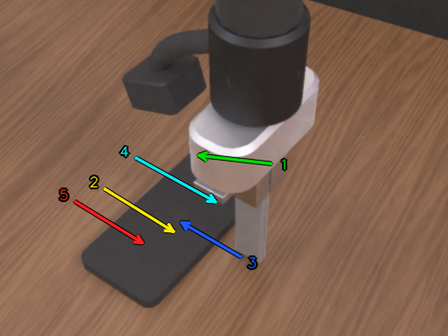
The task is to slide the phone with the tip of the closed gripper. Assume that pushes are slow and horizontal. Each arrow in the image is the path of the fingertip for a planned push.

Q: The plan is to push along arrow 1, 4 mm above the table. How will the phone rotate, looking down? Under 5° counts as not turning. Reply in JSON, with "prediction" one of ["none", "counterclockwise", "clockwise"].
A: {"prediction": "counterclockwise"}
